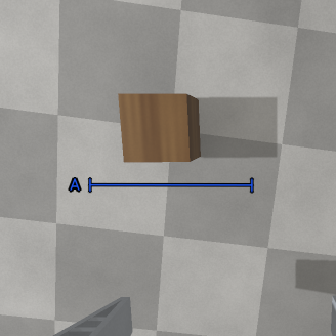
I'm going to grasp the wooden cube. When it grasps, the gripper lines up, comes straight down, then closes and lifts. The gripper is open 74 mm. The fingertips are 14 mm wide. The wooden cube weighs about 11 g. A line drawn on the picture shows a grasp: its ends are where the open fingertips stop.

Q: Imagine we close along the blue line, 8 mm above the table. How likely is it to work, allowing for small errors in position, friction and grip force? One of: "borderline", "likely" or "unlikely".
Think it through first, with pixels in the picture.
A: Open fingertips: [90, 185] and [251, 185]
Way in: clear.
Between the pads: nothing. They close 5 mm to the side of it.
Answer: unlikely
